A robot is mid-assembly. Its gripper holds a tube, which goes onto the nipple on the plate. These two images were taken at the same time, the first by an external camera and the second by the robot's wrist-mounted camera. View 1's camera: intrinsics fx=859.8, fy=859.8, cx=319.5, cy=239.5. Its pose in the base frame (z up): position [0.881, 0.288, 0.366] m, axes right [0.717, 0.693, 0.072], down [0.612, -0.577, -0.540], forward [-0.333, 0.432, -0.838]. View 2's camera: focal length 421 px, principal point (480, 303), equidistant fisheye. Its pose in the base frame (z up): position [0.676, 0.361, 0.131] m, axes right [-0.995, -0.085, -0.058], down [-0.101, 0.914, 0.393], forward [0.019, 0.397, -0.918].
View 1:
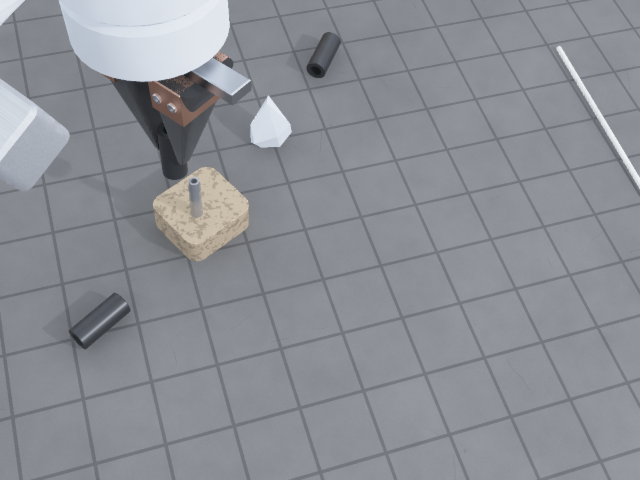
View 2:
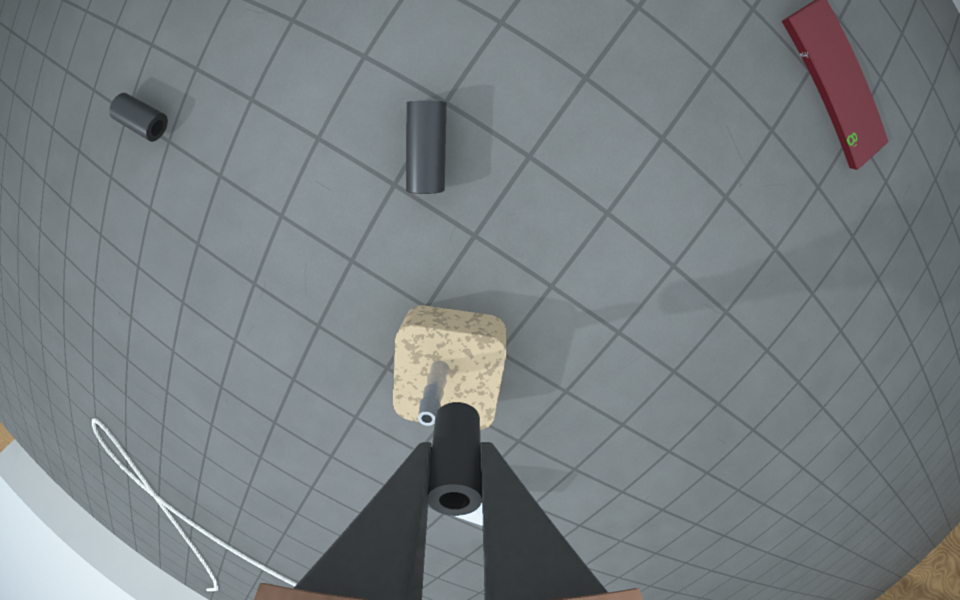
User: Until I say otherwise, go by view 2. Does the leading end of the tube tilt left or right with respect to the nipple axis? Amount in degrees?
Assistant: Left, 5°
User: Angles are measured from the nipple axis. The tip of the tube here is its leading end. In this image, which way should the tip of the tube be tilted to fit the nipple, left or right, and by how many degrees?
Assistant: Right, 5 degrees
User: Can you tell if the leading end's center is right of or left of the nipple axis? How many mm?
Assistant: Right, 8.0 mm
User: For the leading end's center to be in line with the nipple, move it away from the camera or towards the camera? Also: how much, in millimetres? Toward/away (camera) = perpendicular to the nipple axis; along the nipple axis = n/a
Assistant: Away, 4.8 mm
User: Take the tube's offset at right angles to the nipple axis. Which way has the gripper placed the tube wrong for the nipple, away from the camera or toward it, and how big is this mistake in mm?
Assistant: Toward the camera, 4.8 mm.
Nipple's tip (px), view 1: (193, 180)
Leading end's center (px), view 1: (175, 171)
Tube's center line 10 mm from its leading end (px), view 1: (173, 156)
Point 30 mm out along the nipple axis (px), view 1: (190, 139)
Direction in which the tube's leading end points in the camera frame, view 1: [-0.05, 0.62, 0.78]
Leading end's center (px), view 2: (457, 418)
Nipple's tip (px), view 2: (426, 418)
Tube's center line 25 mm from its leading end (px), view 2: (454, 494)
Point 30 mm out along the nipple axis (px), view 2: (405, 502)
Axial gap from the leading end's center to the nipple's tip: 2.7 mm
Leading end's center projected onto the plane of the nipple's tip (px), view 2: (458, 411)
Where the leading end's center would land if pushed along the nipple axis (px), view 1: (175, 174)
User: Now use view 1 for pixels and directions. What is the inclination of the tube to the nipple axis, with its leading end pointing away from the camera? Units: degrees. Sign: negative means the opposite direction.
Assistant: -6
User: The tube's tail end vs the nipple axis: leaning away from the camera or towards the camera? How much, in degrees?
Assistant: Away, 6°
